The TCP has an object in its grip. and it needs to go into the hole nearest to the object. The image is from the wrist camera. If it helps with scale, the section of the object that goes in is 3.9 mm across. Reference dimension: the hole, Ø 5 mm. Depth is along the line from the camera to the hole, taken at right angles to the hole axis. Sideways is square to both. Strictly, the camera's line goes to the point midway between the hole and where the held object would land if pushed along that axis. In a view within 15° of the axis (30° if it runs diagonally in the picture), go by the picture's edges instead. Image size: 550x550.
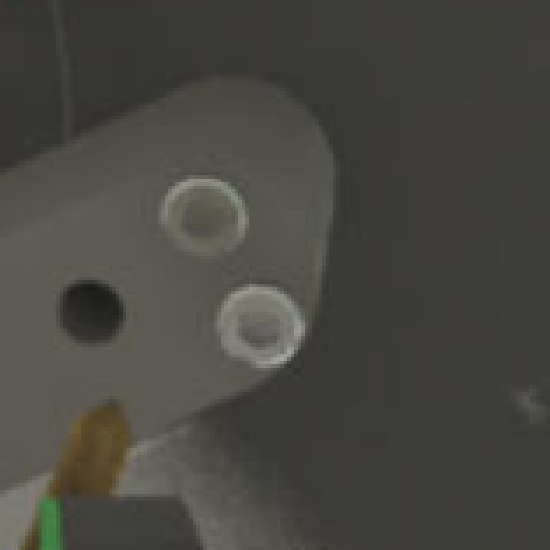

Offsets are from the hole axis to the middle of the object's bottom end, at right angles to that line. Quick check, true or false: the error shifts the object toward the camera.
False

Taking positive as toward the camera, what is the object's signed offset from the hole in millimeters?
-2 mm

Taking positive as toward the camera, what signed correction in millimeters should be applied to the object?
+2 mm

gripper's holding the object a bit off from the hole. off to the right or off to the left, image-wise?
to the right

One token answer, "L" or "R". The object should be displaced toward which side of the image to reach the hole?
L
